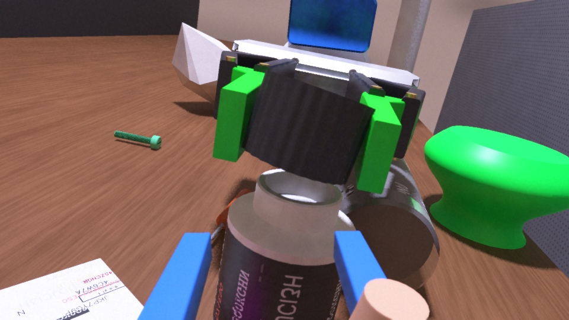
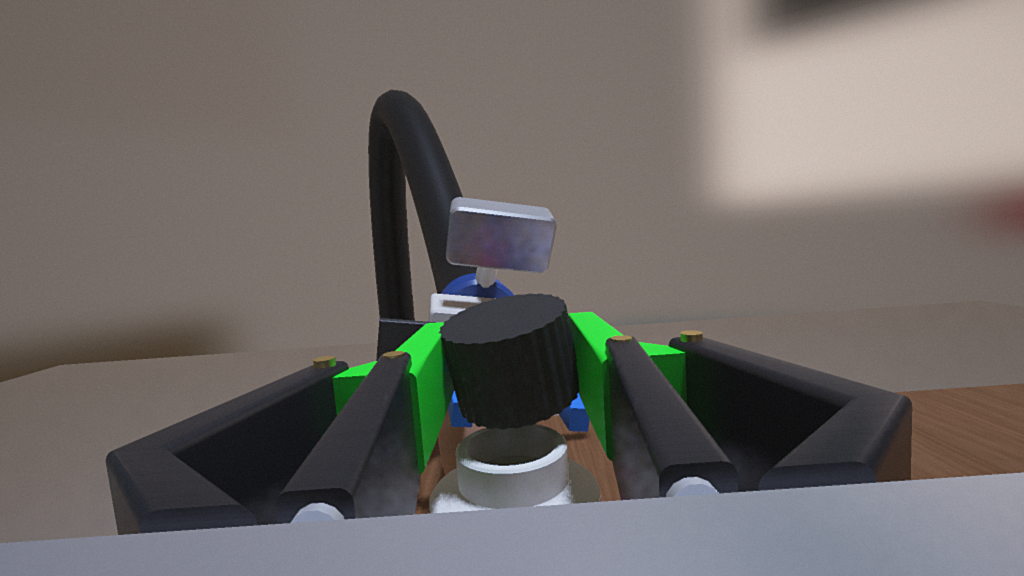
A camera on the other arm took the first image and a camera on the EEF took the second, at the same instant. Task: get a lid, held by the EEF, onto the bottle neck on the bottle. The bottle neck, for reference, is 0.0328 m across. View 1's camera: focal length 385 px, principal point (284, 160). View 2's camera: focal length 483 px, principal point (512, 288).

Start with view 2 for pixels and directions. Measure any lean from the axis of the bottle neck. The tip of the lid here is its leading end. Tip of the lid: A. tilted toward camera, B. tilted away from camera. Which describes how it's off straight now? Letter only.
B
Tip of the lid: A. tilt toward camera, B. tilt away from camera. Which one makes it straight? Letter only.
A
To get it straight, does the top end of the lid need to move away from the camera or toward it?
Away
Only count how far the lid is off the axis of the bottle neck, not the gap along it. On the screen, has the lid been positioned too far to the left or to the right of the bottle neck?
It has been positioned too far to the right.
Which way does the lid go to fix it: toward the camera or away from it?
Toward the camera, 9.4 mm.
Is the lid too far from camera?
Yes
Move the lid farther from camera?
No
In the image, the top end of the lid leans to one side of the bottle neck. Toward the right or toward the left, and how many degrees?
Toward the left, 8.3°
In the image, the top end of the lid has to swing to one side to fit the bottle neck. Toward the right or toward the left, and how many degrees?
Toward the right, 8.3°
